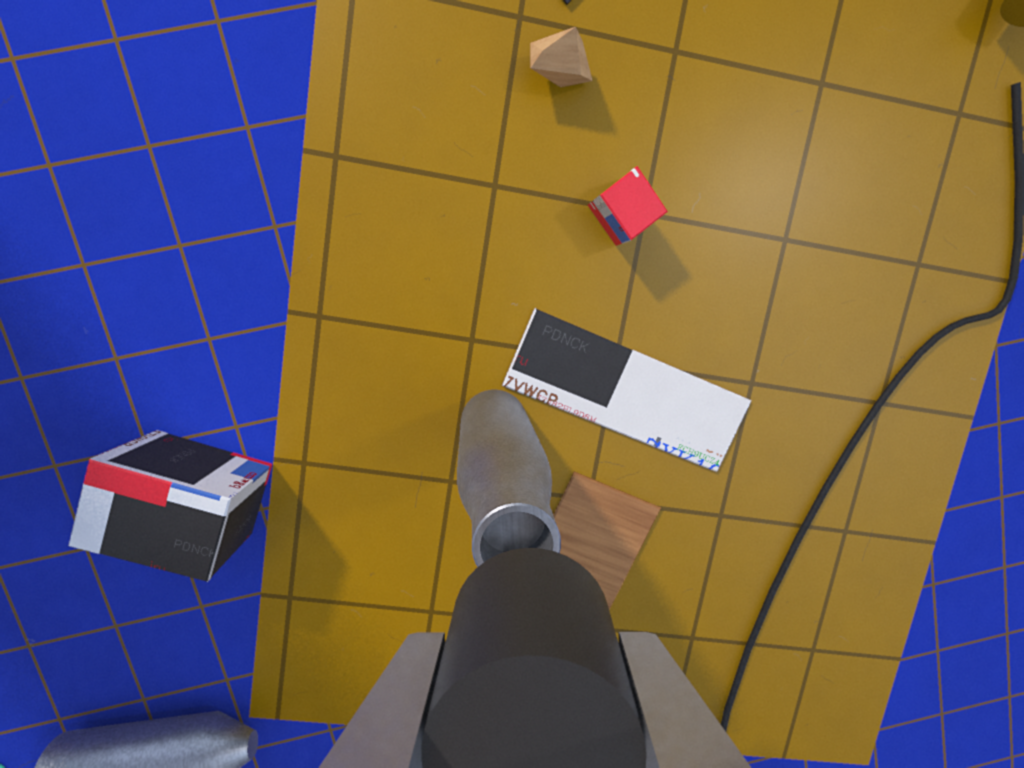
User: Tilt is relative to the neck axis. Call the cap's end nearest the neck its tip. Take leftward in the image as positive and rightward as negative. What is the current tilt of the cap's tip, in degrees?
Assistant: -6°

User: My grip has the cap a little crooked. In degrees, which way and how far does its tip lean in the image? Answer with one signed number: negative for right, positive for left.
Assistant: -6°

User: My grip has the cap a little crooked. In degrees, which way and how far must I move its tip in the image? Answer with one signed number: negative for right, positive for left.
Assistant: 6°

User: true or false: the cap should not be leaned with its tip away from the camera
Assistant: true

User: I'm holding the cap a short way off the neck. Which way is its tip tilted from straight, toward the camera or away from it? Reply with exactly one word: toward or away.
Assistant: away
